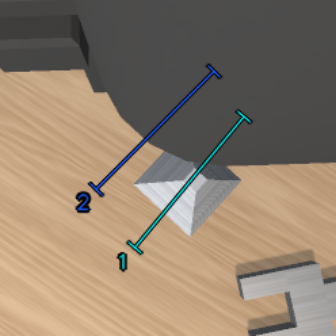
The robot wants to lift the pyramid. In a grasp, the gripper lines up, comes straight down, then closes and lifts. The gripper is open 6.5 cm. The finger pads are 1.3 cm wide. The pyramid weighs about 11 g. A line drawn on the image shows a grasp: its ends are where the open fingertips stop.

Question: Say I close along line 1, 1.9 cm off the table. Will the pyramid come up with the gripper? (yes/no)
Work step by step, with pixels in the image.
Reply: Open fingertips: [134, 247] and [243, 116]
Way in: clear.
The fingers overlap it by 0.9 cm from their tips.
Width at the pads: 1.3 cm
Once gripped, the pads press on it about 25° from head-on.
Weight: about 11 g
Center of mass: [189, 181], 0.1 cm horizontally from the middle of where it's gripped
The pads can hold that.
Answer: yes
